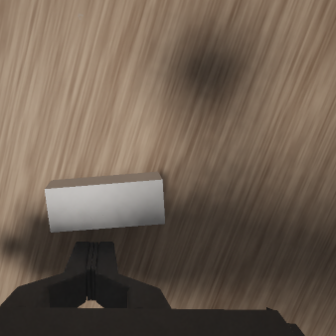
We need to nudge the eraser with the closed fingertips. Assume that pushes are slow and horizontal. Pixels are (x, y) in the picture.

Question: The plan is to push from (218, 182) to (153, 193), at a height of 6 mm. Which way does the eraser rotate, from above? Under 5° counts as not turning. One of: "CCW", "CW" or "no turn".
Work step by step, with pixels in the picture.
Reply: In the picture, it goes mostly left.
The center of mass is at (105, 201).
The push's line passes through the center of mass.
Pushing left, through the center of mass, slides it with almost no turn.
Answer: no turn
